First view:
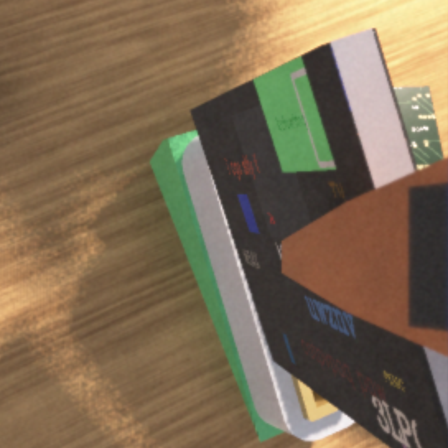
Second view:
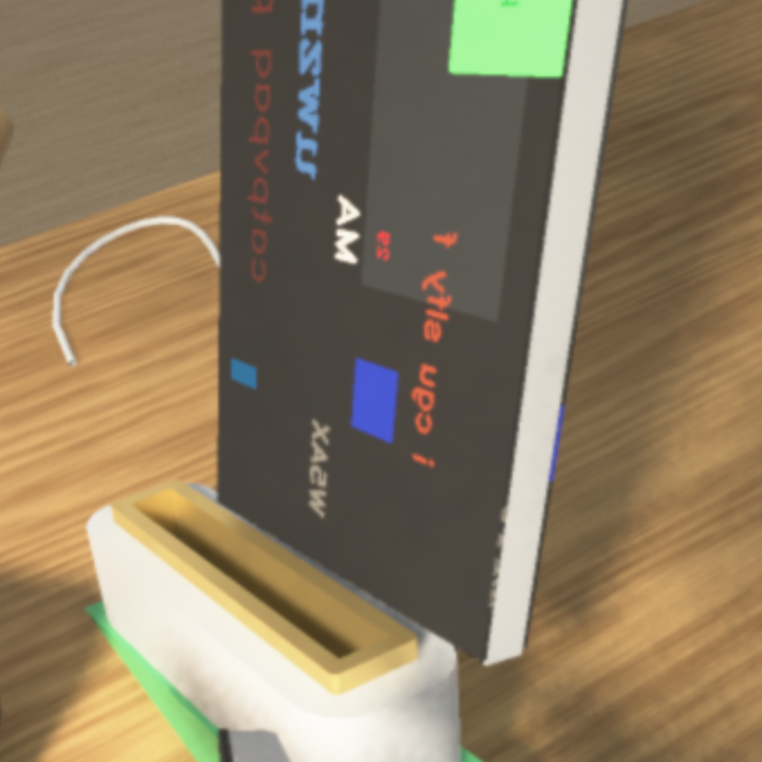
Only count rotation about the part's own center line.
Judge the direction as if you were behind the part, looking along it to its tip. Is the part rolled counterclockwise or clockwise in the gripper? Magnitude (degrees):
Counterclockwise, 21 degrees
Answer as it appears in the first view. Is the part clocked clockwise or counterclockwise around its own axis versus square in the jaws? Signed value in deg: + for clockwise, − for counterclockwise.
-21
